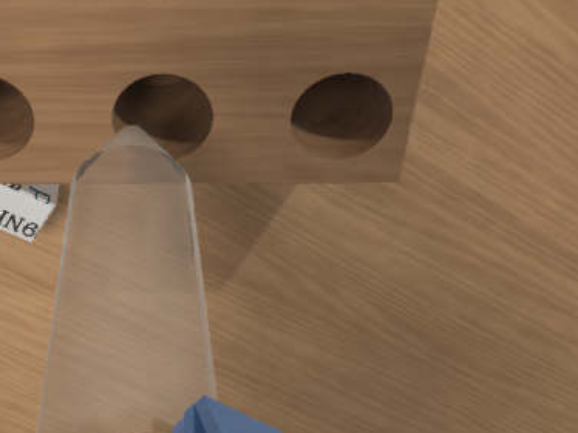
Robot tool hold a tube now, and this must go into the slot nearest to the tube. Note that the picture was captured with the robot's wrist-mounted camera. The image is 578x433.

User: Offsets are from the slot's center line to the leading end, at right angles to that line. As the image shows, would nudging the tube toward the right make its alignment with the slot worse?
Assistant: No

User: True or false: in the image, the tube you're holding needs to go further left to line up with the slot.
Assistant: False

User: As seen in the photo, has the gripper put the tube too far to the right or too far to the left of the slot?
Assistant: It has put it too far to the left.

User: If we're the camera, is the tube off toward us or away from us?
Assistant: toward us

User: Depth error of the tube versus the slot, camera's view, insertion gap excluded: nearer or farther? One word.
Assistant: nearer
